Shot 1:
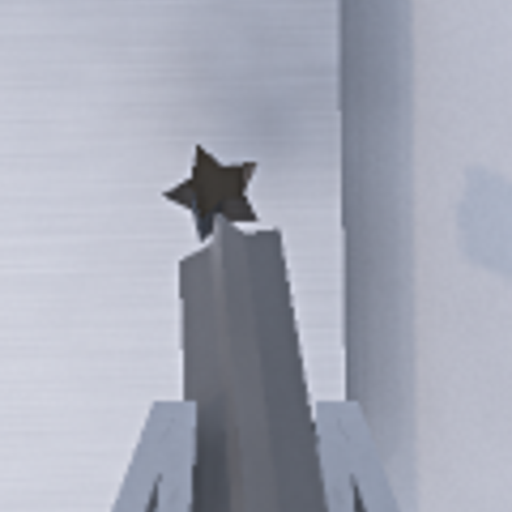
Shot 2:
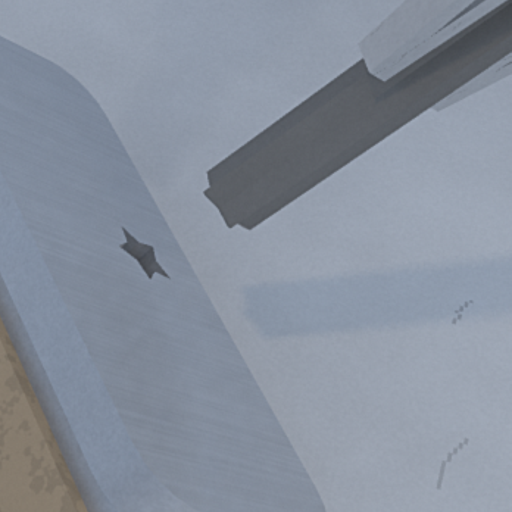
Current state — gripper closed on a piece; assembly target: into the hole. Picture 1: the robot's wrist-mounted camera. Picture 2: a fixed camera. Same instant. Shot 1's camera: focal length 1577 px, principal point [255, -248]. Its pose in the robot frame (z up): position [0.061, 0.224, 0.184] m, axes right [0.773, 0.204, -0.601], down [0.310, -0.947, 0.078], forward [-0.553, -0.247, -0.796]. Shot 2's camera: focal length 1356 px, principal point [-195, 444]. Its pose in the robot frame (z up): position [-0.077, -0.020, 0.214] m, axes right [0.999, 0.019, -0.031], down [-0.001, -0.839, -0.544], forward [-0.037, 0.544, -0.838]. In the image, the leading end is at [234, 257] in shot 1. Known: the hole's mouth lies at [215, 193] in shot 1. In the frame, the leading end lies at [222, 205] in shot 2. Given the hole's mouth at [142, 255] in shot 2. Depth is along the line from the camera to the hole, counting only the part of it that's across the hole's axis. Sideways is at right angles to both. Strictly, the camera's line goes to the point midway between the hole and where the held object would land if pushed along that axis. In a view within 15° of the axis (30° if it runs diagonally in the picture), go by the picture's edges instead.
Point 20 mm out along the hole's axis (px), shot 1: [216, 261]
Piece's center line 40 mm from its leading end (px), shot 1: [260, 499]
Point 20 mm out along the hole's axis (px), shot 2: [236, 170]
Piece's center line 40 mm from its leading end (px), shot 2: [459, 38]
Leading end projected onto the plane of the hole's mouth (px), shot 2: [154, 266]
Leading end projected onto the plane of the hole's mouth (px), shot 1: [231, 207]

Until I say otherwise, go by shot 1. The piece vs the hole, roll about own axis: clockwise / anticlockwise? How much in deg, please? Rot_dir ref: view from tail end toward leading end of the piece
Clockwise, 1 degree

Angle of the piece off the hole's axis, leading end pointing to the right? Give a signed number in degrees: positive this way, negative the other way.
-2

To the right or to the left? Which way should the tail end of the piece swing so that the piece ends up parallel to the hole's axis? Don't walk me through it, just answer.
Left

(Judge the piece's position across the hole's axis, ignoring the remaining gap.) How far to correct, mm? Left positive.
1.9 mm

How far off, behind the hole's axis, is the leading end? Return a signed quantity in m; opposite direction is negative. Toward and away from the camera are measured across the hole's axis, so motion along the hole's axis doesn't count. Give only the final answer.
0.0018

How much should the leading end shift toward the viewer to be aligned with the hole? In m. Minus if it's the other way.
0.0018

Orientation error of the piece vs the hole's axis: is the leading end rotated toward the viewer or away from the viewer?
Toward

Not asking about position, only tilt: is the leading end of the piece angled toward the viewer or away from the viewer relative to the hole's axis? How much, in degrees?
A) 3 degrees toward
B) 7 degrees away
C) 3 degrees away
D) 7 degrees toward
D

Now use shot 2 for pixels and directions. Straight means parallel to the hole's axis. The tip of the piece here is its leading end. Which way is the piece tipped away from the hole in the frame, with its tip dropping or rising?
rising

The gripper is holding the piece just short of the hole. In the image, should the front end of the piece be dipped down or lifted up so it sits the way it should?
down
